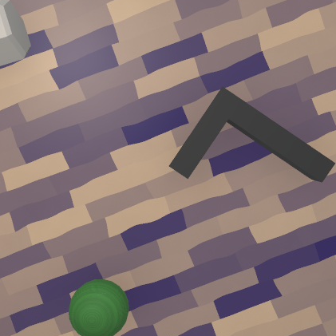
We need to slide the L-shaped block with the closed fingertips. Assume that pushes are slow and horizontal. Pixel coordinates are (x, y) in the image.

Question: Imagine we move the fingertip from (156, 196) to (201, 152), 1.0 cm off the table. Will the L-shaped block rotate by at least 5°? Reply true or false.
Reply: true
